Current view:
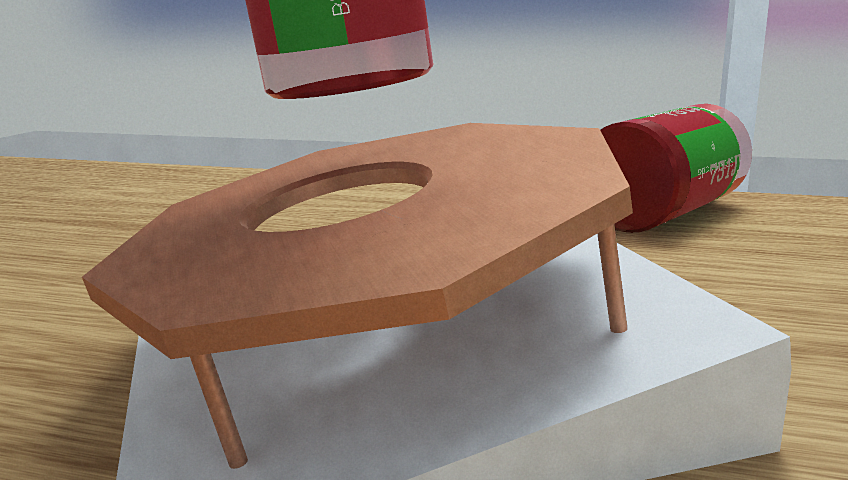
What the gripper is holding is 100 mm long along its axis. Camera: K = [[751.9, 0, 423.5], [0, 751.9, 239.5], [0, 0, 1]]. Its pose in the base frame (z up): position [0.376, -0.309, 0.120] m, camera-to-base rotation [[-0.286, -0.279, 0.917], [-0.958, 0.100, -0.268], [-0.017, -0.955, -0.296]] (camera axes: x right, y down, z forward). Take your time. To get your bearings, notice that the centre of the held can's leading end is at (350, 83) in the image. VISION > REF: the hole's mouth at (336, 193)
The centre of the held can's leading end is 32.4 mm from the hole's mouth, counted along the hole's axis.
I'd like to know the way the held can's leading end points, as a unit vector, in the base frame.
[-0.01, -0.13, -0.99]
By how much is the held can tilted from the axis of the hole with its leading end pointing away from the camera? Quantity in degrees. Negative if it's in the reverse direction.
-1
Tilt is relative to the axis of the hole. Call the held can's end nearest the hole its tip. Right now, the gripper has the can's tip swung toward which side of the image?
Left
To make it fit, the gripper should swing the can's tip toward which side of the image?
Right
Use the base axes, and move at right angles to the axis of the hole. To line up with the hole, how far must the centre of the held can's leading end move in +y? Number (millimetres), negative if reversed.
16.9
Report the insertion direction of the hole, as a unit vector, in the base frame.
[0.00, -0.20, -0.98]
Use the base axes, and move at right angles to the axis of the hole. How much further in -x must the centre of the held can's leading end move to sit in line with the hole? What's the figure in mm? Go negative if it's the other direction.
19.4
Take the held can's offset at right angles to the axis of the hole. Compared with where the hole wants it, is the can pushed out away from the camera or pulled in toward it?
Pushed out
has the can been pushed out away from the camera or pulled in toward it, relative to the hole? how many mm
pushed out away from the camera, 21.6 mm
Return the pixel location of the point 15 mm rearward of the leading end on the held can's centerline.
(343, 40)
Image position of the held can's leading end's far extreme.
(346, 75)
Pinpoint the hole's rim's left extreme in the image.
(245, 215)
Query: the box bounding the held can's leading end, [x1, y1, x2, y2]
[272, 68, 428, 98]
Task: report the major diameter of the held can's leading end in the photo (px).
158
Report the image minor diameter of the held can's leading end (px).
17
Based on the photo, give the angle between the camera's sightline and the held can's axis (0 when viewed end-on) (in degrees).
84
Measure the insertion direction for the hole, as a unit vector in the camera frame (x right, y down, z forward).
[0.20, 0.92, 0.34]
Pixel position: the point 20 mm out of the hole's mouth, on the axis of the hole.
(321, 137)
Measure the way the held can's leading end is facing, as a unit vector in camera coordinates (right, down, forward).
[0.15, 0.94, 0.32]
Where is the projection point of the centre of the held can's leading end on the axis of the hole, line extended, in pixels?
(311, 100)
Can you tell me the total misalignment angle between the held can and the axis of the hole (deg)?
4
